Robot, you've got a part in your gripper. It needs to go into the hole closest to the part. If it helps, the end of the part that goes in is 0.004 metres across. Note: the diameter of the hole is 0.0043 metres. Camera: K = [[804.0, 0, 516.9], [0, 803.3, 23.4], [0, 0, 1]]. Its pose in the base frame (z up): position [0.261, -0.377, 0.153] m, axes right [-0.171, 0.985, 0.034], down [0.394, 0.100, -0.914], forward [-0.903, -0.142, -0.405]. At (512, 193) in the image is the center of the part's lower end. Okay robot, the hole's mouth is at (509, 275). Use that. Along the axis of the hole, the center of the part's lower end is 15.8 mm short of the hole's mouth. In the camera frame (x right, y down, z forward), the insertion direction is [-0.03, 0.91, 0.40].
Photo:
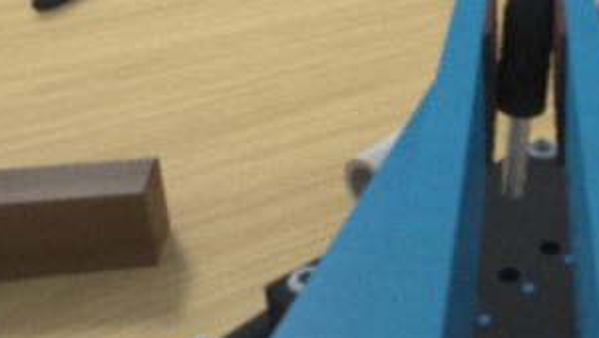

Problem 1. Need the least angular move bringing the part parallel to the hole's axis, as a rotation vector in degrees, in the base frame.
[3, 0, 0]
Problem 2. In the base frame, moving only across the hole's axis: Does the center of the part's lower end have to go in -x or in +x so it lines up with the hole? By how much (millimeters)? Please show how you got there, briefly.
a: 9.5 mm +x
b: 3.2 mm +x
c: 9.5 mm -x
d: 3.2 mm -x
Move right ≈ 0.0 mm, along [-0.15, 0.99, 0.00]
Move away from the camera ≈ -3.2 mm, along [-0.99, -0.15, 0.00]
x: 0.0 × -0.15 + -3.2 × -0.99 = 3.2 mm
Answer: b
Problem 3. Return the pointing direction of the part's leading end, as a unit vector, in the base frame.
[0.01, -0.05, -1.00]
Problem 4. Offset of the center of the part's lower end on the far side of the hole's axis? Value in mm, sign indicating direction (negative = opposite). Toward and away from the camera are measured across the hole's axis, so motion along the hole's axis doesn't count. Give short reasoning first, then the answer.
Leading end at (512, 193), hole at (509, 275)
Gap along the axis ≈ 15.8 mm
Pushed straight in, it lands at (509, 263)
Its miss has a component of 11.9 px away from the camera
Scale that way ≈ 3.7 px/mm
Offset = 11.9 / 3.7 = 3.2 mm
Answer: +3.2
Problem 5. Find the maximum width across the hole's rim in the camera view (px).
23 px
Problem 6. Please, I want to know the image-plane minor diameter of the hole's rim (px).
16 px
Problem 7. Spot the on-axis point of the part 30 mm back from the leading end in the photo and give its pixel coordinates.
(526, 42)
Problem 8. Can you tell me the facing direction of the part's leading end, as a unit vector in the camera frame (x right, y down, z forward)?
[-0.08, 0.91, 0.40]
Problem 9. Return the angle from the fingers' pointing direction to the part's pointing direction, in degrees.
90 degrees
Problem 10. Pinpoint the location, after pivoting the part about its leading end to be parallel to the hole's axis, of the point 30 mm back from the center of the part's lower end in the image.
(518, 41)
